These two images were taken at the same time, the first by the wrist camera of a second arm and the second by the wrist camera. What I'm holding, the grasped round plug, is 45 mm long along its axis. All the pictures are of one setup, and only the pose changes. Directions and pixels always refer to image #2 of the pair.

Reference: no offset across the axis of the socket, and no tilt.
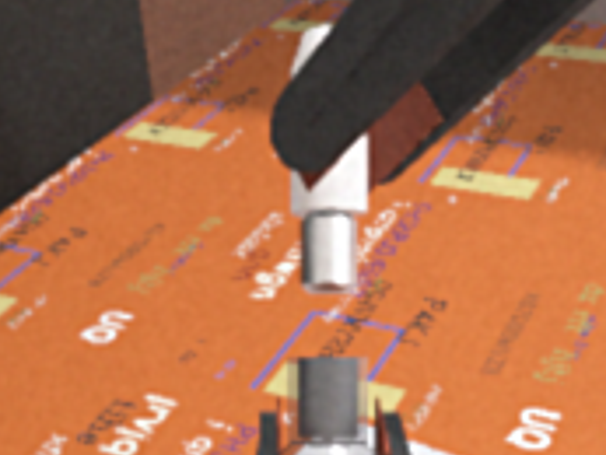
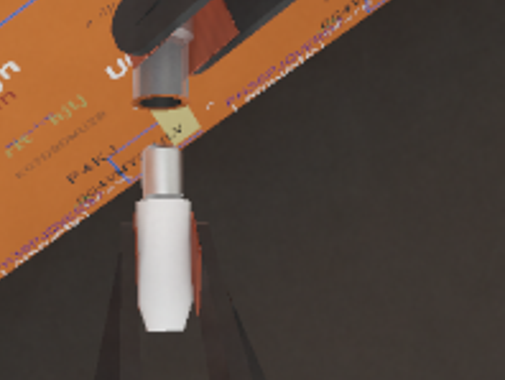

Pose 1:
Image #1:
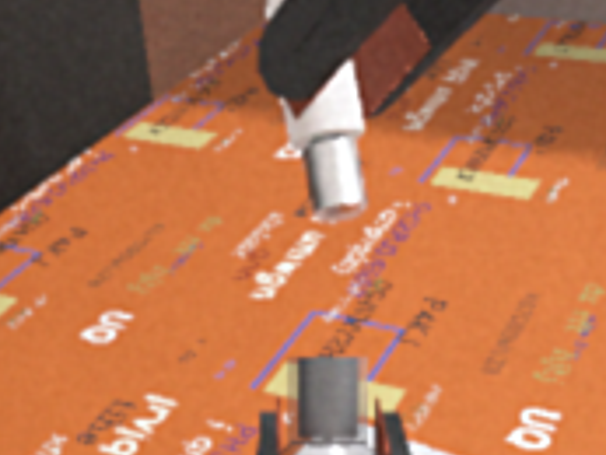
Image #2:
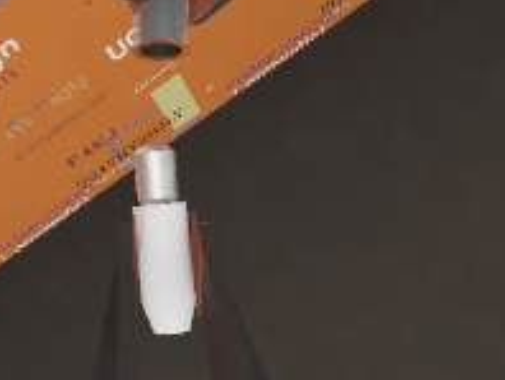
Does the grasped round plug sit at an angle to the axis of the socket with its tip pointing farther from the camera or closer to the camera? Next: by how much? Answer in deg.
10° closer
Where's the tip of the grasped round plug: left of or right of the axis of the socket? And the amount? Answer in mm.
2.5 mm left
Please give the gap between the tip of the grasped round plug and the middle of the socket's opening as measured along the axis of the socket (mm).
24.5

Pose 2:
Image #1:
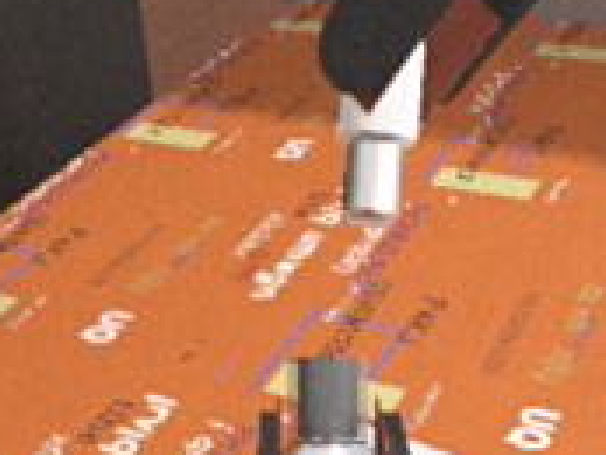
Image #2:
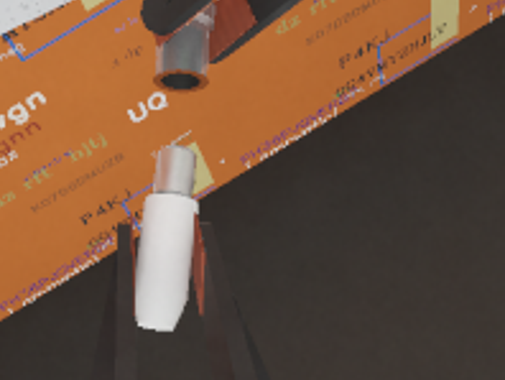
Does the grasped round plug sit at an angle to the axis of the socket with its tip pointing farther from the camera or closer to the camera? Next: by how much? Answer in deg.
3° farther
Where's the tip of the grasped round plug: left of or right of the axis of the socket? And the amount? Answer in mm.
0.2 mm right
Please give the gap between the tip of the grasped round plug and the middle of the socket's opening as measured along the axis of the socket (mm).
22.7

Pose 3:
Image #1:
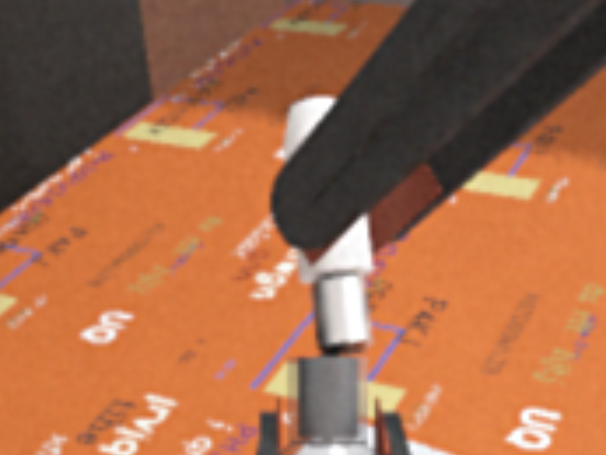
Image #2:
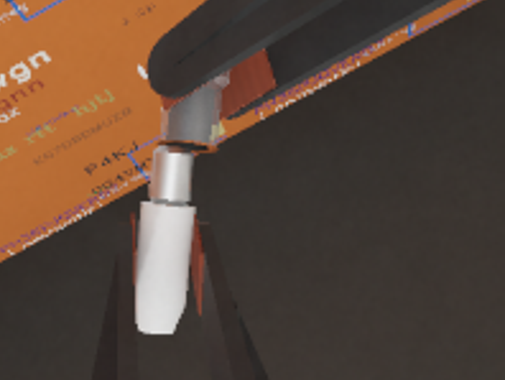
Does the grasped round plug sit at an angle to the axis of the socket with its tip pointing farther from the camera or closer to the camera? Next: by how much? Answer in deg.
10° closer
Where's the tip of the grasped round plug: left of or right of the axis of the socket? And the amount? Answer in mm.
3.2 mm left
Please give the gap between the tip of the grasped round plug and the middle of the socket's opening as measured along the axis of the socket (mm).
0.7

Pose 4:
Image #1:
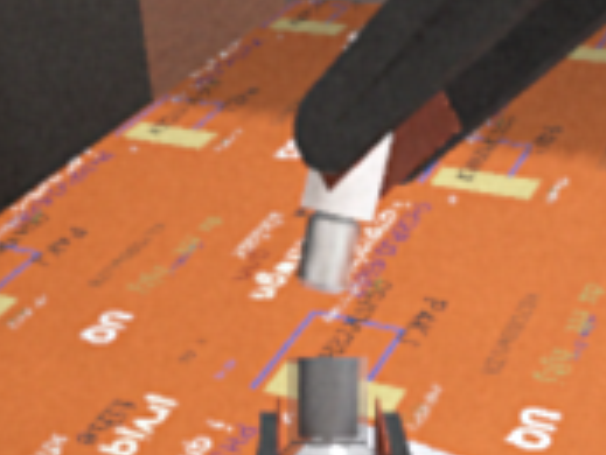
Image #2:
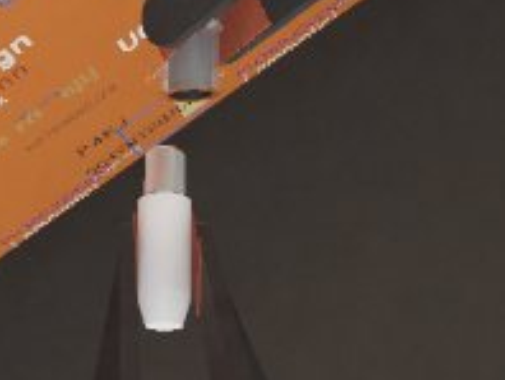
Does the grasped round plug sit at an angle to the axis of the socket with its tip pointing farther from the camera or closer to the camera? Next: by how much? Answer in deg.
15° farther
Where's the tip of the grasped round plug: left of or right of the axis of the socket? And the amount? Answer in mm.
6.7 mm left
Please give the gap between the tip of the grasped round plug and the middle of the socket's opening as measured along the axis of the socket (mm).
12.5
